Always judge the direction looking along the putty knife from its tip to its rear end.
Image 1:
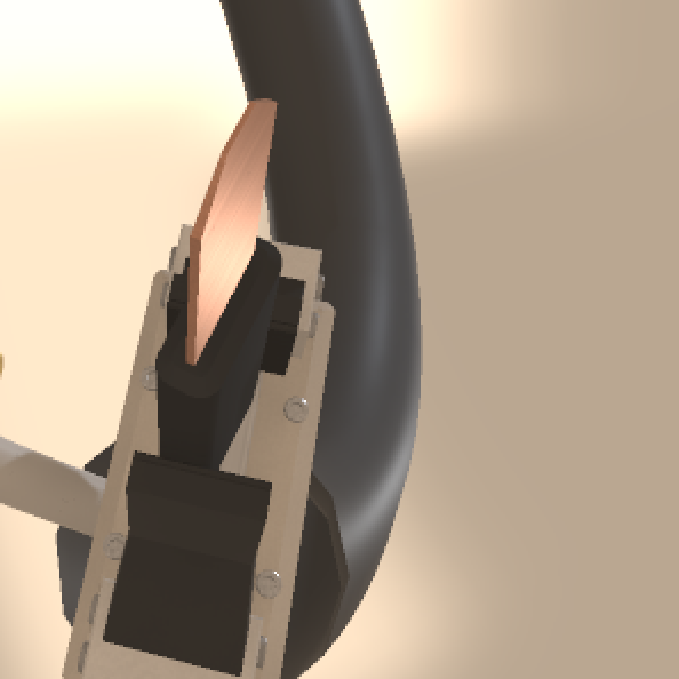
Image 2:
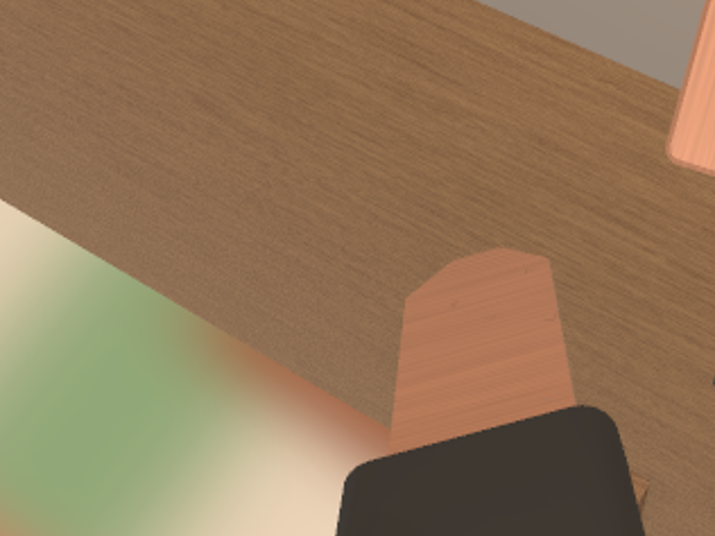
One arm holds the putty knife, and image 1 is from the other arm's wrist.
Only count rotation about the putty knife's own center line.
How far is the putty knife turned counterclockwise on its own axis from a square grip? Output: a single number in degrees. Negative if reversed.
-15
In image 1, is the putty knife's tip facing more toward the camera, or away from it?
toward
